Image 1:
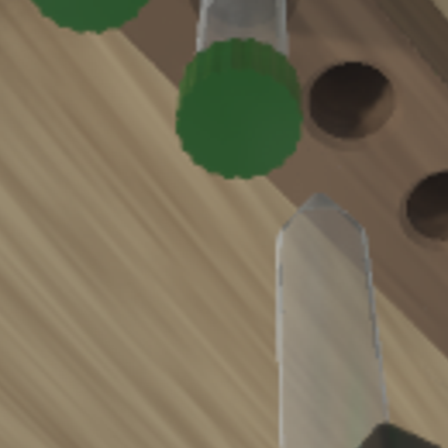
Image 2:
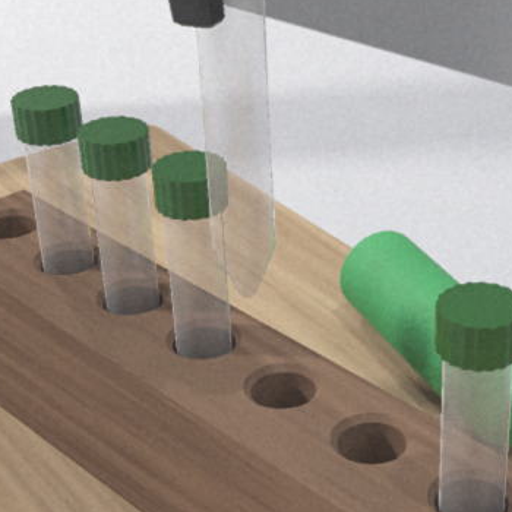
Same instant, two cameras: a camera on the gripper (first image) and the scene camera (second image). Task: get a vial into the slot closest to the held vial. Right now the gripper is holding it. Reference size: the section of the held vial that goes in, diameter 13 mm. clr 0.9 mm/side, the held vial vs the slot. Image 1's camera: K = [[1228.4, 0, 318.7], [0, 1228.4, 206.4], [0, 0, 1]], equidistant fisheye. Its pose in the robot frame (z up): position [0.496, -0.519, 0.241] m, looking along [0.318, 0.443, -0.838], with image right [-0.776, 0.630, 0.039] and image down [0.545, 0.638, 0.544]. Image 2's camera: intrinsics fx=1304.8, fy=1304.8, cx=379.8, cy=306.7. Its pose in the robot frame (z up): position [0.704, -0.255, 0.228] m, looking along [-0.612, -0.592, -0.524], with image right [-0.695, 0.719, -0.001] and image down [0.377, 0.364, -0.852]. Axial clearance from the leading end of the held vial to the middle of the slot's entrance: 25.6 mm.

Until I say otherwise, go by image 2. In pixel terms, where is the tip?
(247, 293)
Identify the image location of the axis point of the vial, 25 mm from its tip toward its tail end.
(240, 186)
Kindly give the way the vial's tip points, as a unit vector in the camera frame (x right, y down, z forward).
[0.00, 0.85, 0.52]
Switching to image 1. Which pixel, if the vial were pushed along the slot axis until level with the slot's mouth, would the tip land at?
(312, 119)
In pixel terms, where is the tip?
(318, 201)
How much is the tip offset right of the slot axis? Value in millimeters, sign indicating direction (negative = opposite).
-6.8
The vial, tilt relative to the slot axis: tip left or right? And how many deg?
0°
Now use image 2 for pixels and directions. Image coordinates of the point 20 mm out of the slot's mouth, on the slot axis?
(279, 308)
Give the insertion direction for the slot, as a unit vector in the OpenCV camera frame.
[0.00, 0.85, 0.52]
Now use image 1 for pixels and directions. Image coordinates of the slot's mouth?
(352, 105)
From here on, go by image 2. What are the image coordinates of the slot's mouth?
(283, 385)
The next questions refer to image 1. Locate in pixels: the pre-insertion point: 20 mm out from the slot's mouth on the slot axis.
(360, 167)
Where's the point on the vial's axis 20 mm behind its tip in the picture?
(324, 281)
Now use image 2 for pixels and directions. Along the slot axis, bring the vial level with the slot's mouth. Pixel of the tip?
(253, 393)
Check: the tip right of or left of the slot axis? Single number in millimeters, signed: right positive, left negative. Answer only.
-6.5
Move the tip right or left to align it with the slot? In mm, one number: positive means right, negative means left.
6.5
